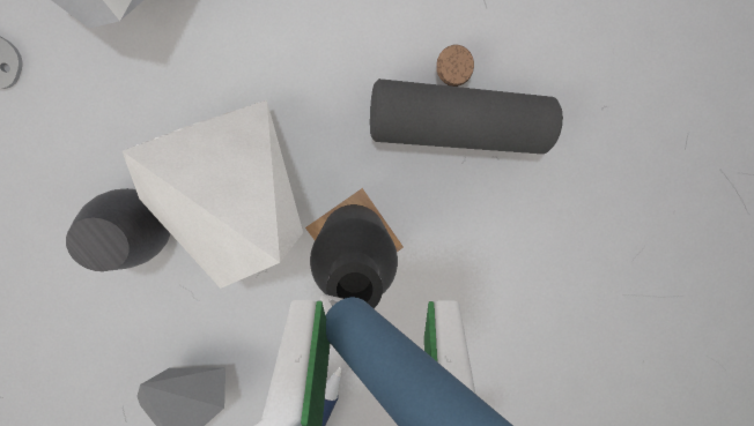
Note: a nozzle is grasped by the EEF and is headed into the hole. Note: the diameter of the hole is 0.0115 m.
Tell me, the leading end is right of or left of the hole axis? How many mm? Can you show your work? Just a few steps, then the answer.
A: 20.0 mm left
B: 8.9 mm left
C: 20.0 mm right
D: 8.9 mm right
Leading end at x=323, y=297, hole at x=354, y=289
Gap along the axis ≈ 11.8 mm
Pushed straight in, it lands at x=326, y=287
Its miss has a component of 28.5 px left
Scale that way ≈ 3.2 px/mm
Offset = 28.5 / 3.2 = 8.9 mm
=> B

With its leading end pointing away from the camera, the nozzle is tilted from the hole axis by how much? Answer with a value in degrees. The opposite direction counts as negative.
-3

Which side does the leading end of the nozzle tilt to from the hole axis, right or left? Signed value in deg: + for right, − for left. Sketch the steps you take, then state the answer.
Leading end at x=323, y=297
50 mm back along its center line: x=411, y=386
If it were straight, that would be at x=305, y=377
The difference has a component of 108.2 px right
At about 5.38 px/mm, that's 108.2 / 5.38 = 20.1 mm
Its rear end leans asin(20.1 / 50) = 24° that way, so its leading end points left
=> -24
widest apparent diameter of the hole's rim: 36 px
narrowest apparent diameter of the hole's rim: 35 px
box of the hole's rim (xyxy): [336, 272, 372, 307]
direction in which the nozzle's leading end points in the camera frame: [-0.49, -0.27, 0.83]
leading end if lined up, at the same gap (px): x=354, y=300
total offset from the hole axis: 8.9 mm
